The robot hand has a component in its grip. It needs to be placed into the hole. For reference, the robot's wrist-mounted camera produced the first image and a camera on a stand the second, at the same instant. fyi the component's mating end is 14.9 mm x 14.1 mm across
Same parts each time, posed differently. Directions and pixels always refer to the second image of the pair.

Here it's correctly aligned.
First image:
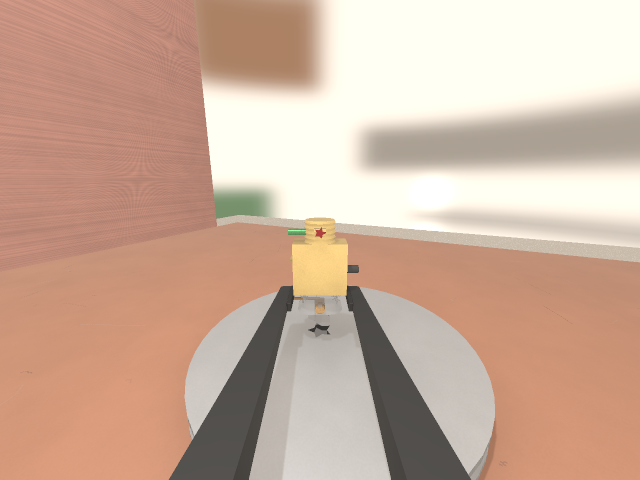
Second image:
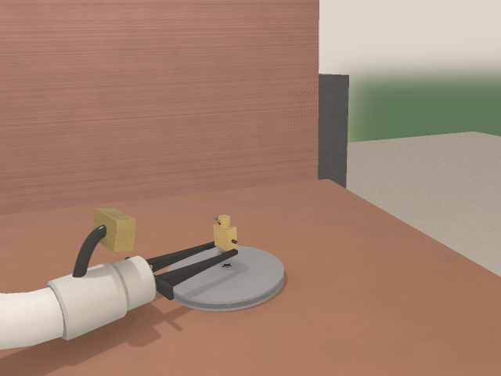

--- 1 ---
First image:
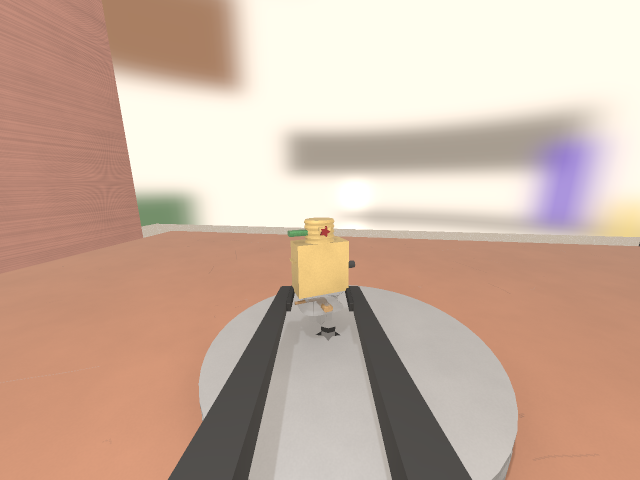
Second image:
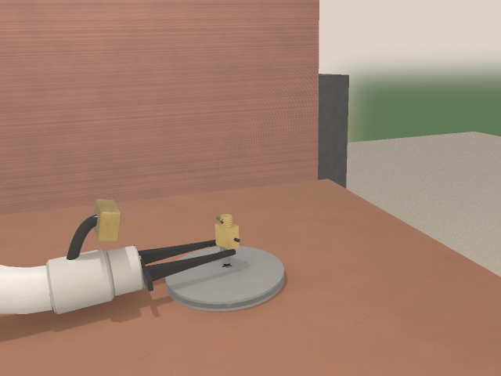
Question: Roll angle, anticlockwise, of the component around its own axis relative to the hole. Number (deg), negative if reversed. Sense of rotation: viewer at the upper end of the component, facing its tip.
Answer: 5
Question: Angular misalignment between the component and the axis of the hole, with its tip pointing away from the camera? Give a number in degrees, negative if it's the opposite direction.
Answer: -1
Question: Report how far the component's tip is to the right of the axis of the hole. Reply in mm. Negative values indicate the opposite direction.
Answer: 2.2

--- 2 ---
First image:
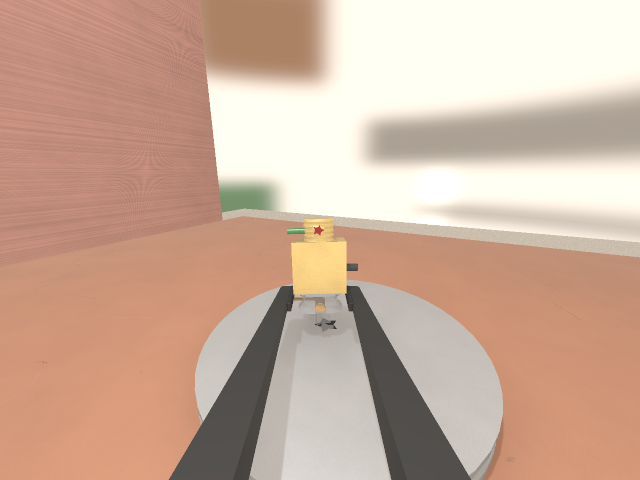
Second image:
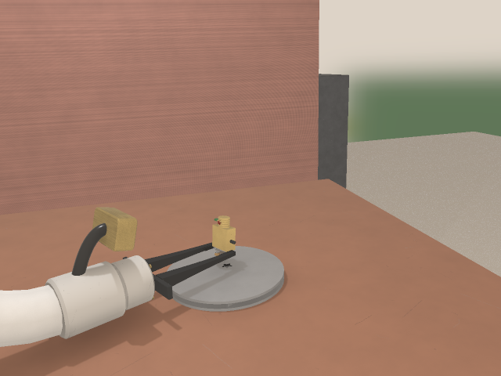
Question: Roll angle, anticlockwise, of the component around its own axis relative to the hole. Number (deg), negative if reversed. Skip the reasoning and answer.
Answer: 1
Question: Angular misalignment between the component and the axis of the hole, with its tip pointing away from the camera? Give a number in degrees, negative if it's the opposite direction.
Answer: -5
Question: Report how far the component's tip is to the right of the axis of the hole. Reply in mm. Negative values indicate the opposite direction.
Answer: -4.8

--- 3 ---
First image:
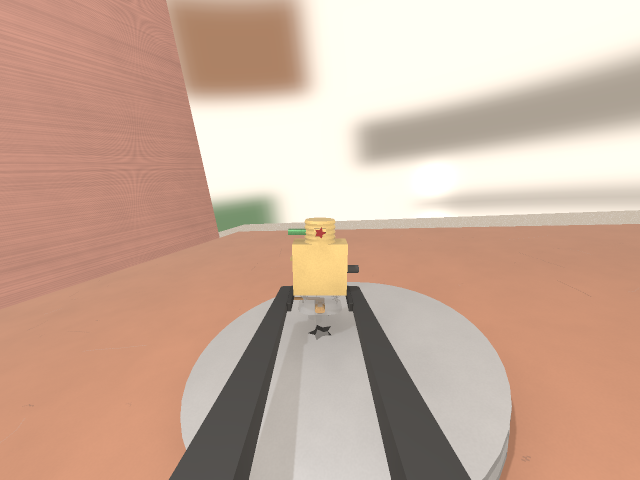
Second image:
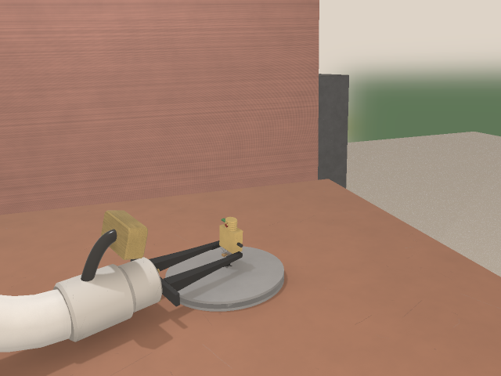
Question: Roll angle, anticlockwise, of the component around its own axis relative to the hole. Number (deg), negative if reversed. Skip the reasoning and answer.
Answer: 0
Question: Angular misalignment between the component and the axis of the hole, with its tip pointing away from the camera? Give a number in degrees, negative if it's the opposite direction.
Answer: 6
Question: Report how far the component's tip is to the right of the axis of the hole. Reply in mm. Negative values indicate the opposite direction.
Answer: 5.1

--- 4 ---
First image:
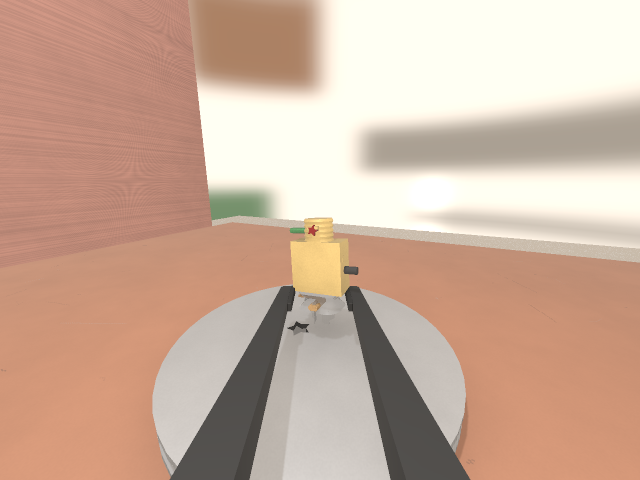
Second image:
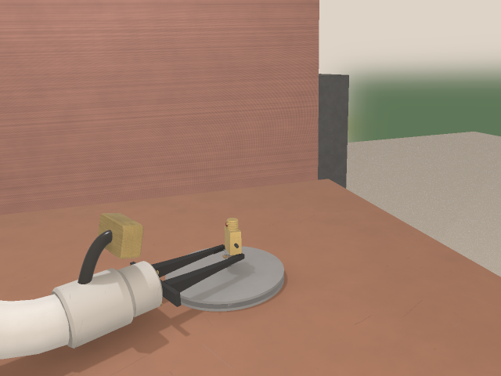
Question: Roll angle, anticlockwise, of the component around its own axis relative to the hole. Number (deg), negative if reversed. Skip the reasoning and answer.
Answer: -24
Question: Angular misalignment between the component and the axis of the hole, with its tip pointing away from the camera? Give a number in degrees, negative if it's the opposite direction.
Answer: -5
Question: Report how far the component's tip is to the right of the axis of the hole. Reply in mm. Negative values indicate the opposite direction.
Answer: 8.7
